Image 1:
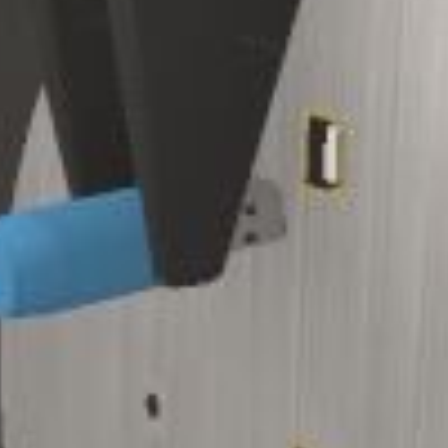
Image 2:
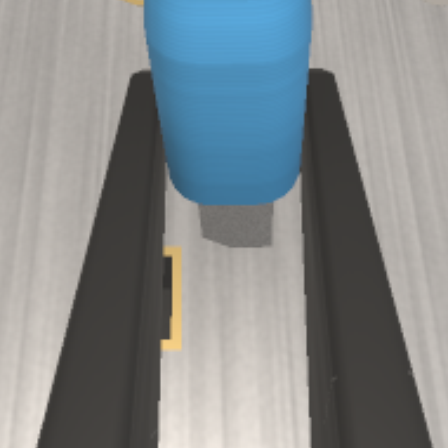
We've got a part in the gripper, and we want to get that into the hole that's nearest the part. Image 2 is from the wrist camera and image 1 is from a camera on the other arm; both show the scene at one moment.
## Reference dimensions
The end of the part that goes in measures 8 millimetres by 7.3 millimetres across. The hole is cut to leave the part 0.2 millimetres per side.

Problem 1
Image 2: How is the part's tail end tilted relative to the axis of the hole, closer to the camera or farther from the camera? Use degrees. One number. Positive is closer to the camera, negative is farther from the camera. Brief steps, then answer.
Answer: If it were straight, the part would be seen about 22° from end-on
It's seen about 26° from end-on
Its tail end leans 26 - 22 = 4° farther from the camera, so its tip points closer to the camera
Final answer: -4
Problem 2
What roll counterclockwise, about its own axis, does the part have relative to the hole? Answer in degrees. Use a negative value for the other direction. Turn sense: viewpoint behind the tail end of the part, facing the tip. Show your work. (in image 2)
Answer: Across its tip, its midline runs from [202, 213] to [270, 212]
Matched to the hole, that would run from [202, 214] to [270, 211]
So it's rolled about 2° clockwise
Final answer: -2
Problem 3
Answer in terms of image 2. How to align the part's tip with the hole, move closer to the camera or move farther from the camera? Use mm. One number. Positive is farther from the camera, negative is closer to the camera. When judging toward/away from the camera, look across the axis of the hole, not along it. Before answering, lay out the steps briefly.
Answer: Image 2: tip at [236, 213], hole at [133, 296]
Image 1: tip at [268, 209], hole at [325, 154]
Let g be the gap along the axis, d the offset away from image 2's camera, and s the offset to the right in image 2
s ≈ 10.0 mm
In image 2 it looks 6.8 mm out along the axis: 0.27 g + 0.94 d - 0.21 s = 6.8
In image 1 it looks 7.5 mm out along the axis: 0.82 g + 0.15 d + 0.55 s = 7.5
Solving: g = 0.7 mm, d = 9.3 mm
Final answer: -9.3
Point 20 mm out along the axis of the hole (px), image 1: [179, 164]
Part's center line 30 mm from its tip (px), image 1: [63, 256]
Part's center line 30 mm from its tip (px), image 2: [229, 39]
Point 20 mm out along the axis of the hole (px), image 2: [126, 226]
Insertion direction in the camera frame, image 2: [-0.08, 0.57, 0.82]
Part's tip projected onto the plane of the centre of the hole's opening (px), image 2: [236, 215]
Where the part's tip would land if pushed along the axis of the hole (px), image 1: [273, 209]
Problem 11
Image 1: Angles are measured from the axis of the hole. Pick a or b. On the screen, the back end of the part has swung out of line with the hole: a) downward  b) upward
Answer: a
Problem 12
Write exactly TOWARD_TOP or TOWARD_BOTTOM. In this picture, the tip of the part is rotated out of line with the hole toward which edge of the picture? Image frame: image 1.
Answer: TOWARD_TOP
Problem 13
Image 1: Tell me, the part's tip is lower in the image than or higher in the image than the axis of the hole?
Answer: Lower
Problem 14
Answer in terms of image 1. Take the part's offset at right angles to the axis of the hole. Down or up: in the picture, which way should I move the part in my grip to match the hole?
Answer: up
